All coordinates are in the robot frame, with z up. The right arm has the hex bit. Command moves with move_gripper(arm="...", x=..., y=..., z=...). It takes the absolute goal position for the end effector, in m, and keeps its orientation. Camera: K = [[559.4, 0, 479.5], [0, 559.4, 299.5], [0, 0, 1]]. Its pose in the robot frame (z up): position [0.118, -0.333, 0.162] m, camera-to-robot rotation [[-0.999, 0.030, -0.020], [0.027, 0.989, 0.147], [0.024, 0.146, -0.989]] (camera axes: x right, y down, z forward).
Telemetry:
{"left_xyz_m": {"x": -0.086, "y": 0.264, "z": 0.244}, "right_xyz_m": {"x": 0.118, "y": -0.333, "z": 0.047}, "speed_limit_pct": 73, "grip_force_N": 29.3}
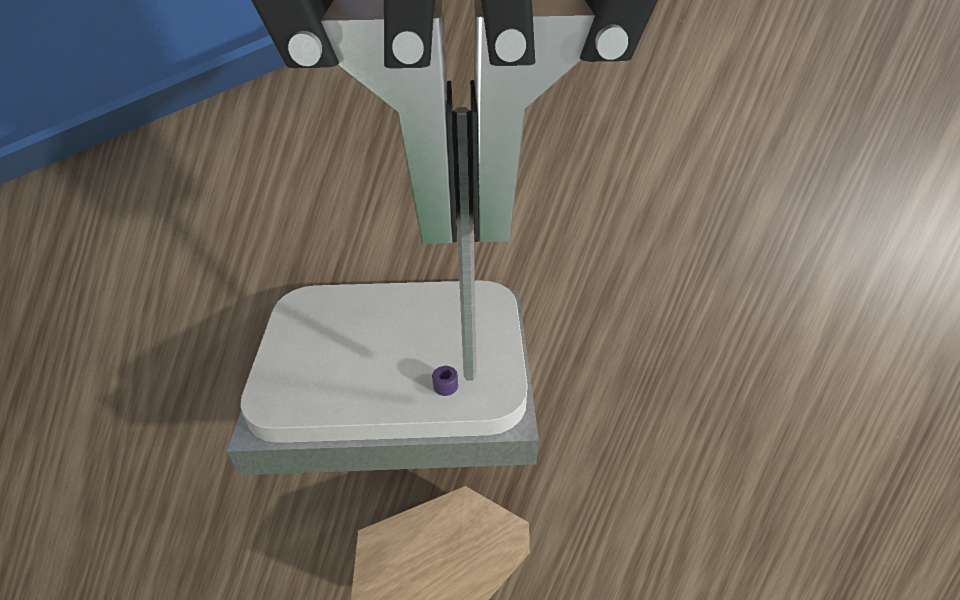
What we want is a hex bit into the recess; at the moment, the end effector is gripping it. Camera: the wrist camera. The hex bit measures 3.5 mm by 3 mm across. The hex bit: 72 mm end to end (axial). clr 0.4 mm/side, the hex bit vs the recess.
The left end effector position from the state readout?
{"x": -0.086, "y": 0.264, "z": 0.244}

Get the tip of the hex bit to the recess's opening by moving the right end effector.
move_gripper(arm="right", x=0.125, y=-0.331, z=0.035)

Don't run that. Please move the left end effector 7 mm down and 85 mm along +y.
move_gripper(arm="left", x=-0.086, y=0.349, z=0.237)
